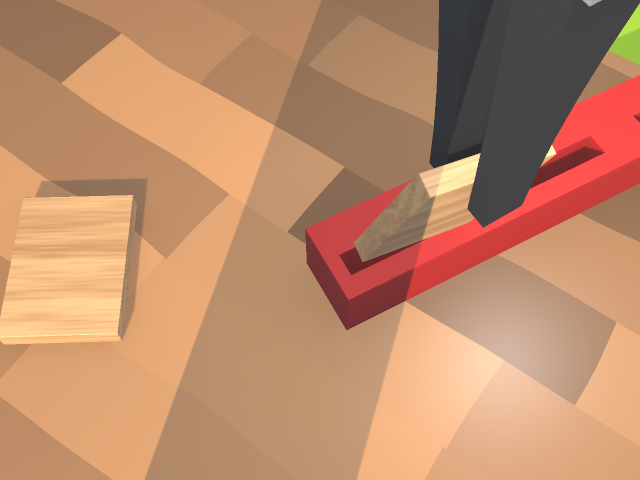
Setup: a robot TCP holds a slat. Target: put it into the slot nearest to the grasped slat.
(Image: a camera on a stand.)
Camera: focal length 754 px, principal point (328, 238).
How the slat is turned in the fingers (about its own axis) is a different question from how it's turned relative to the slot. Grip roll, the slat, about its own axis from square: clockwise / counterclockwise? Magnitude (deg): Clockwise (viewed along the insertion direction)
clockwise, 5°
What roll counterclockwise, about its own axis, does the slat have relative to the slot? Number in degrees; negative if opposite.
-3
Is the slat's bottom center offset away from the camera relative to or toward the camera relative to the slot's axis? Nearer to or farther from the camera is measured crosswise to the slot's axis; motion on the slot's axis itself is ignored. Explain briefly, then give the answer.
Bottom at (412, 232), slot at (400, 238)
Gap along the axis ≈ 7.0 mm
Pushed straight in, it lands at (409, 243)
Its miss has a component of 3.0 px toward the camera
Scale that way ≈ 2.65 px/mm
Offset = 3.0 / 2.65 = 1.1 mm
Answer: toward
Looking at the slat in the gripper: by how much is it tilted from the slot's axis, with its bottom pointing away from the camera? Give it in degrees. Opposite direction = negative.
7
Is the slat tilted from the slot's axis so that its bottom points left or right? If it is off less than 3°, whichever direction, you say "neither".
left
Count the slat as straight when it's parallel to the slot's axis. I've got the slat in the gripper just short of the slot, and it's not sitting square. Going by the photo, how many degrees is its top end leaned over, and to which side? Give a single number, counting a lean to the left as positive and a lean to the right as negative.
-17°
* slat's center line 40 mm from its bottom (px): (465, 185)
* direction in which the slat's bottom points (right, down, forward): [-0.26, 0.31, 0.91]
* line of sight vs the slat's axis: 29°
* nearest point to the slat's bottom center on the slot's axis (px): (402, 227)
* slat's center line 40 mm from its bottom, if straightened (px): (426, 159)
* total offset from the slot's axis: 3.6 mm
